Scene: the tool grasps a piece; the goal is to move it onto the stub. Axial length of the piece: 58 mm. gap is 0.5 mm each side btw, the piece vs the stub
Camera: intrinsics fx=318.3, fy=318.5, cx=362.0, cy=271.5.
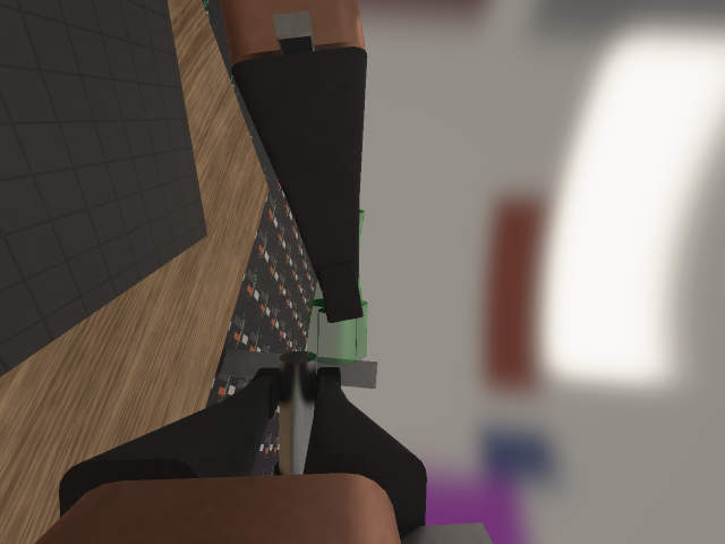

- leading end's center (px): (337,354)
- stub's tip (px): (298,356)
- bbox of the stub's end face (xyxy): [279, 351, 316, 363]
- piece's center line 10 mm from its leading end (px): (337,330)
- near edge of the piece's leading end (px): (338,364)
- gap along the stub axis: 0.0010 m
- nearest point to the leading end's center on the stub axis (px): (298,354)
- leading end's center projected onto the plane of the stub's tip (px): (337,356)
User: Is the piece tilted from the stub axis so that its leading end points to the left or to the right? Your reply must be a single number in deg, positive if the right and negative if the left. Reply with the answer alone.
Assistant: 0
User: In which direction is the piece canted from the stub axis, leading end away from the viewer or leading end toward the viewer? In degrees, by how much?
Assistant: 0 degrees
